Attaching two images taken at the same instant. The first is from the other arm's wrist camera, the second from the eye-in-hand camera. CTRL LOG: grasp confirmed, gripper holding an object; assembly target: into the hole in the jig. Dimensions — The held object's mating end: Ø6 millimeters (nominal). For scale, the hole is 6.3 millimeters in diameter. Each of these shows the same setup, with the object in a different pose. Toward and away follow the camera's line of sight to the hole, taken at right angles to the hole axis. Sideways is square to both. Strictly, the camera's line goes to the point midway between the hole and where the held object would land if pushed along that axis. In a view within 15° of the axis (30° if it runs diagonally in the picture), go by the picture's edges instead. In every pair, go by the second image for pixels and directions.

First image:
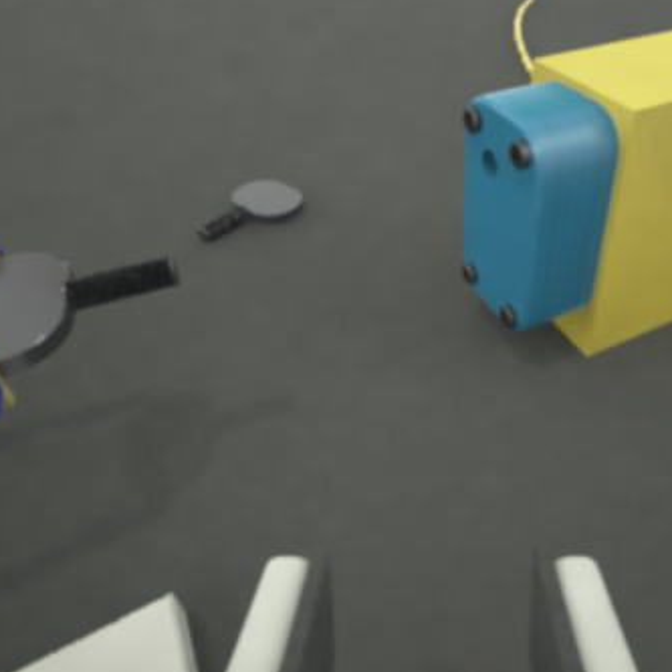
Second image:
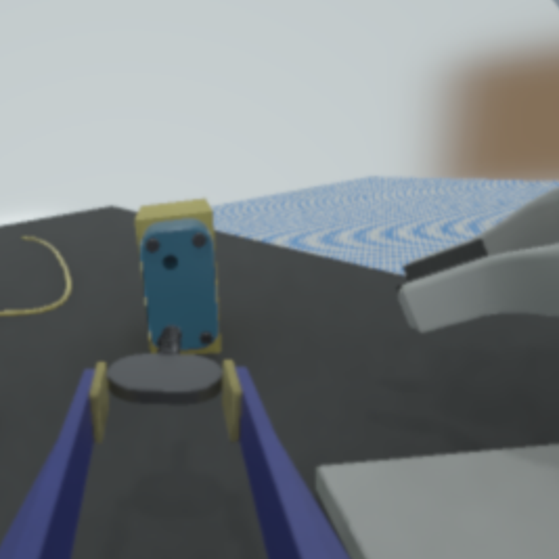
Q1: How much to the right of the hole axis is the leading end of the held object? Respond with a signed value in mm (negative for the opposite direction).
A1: 0.2
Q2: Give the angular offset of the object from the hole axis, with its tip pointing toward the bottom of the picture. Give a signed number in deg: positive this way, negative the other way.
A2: 0

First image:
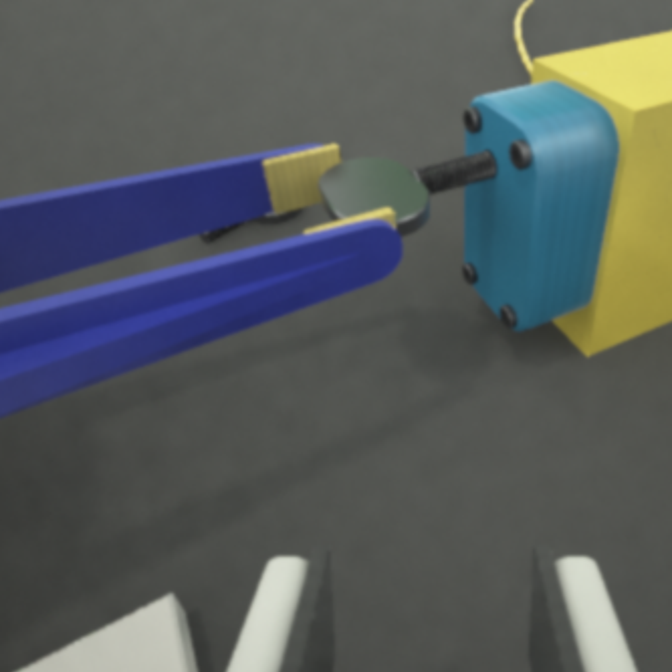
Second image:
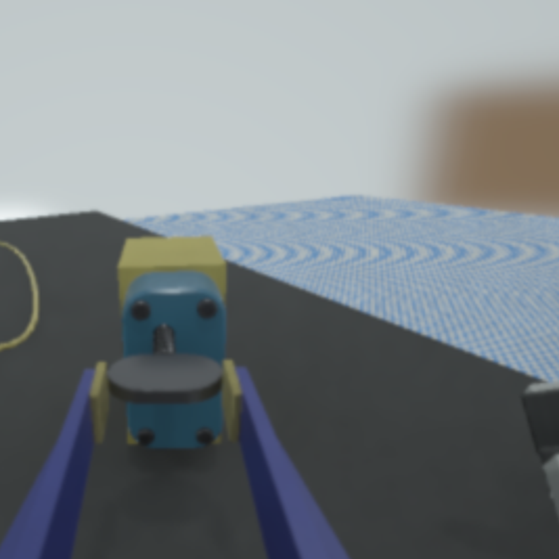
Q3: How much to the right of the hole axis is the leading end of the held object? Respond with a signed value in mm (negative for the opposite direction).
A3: 0.0
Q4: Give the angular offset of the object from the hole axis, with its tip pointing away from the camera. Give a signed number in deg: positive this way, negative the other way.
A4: 0

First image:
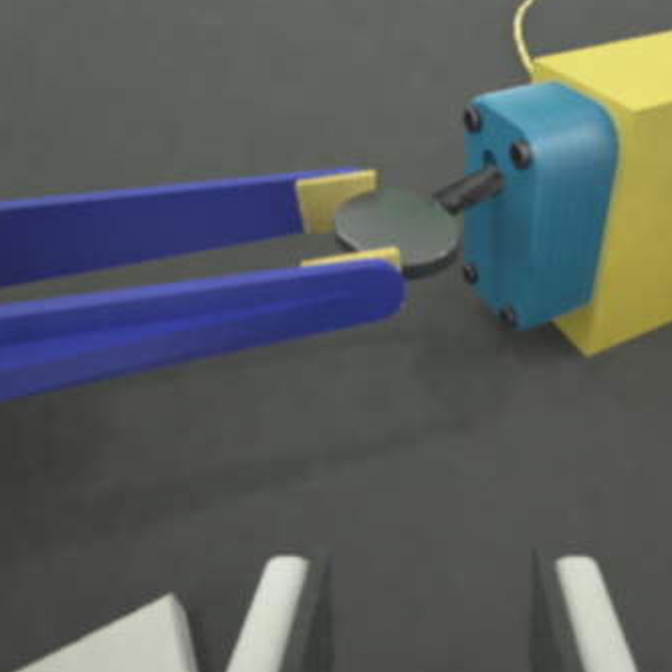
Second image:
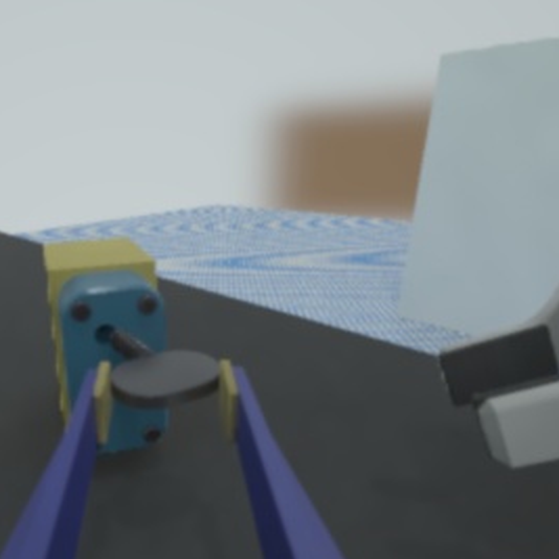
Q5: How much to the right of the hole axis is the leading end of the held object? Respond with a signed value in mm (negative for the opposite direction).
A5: 2.9
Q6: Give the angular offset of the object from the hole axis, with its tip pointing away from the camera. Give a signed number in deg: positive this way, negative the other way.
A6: -7

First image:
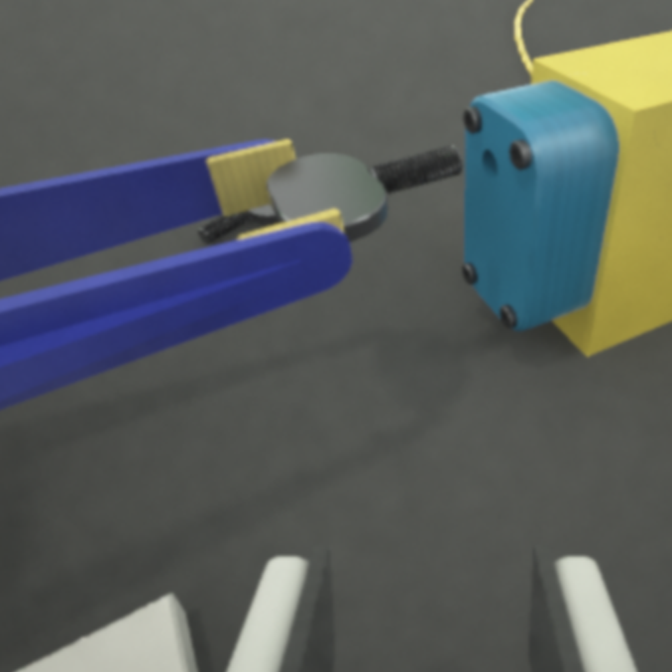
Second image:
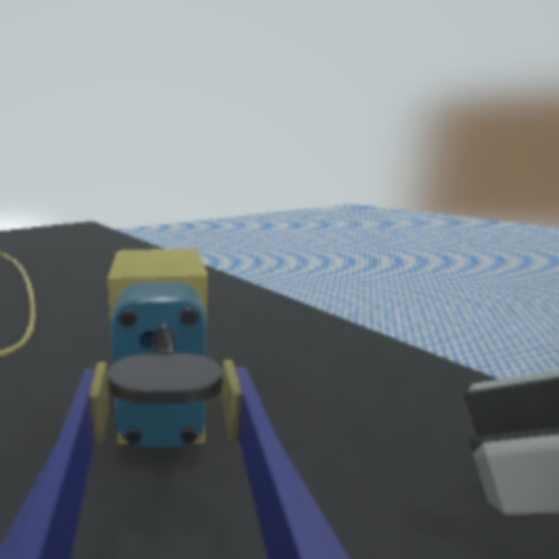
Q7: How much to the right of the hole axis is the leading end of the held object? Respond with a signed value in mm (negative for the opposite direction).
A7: 4.2
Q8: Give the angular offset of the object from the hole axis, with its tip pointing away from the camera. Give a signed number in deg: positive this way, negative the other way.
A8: -1

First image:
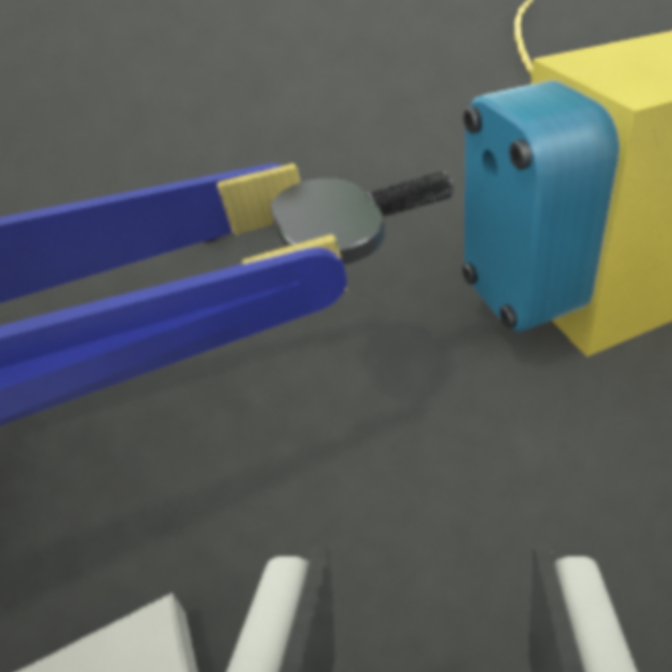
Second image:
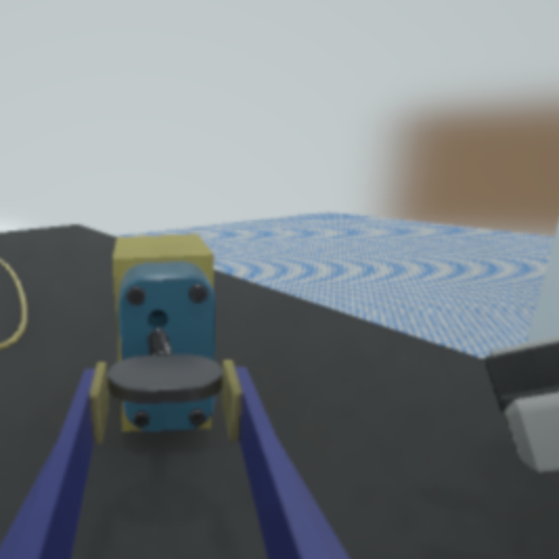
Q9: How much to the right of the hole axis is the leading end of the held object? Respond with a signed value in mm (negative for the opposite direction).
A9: -0.7
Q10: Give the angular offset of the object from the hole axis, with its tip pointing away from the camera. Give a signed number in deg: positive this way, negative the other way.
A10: 0

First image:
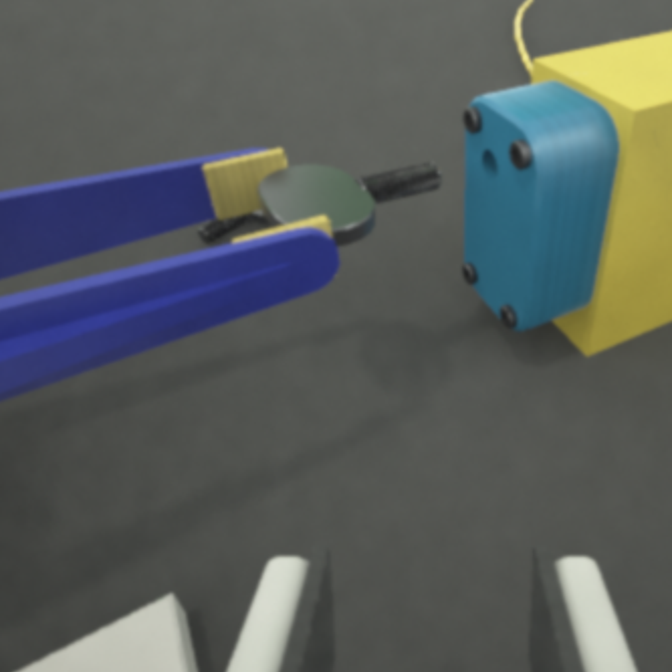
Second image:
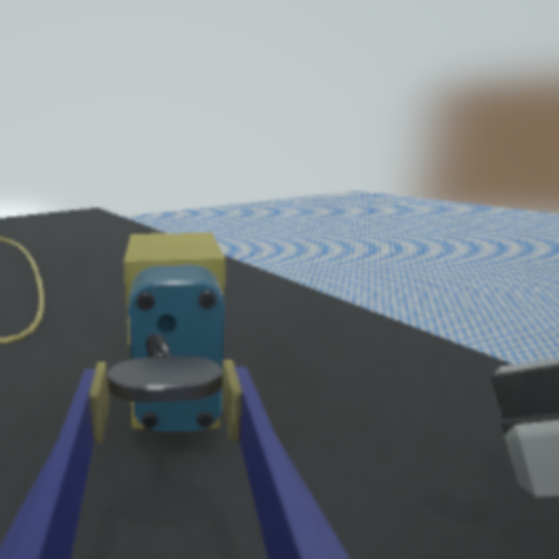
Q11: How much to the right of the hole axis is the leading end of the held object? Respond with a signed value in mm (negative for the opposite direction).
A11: -3.3
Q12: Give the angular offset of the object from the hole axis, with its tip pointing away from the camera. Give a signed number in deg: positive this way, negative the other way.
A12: 5
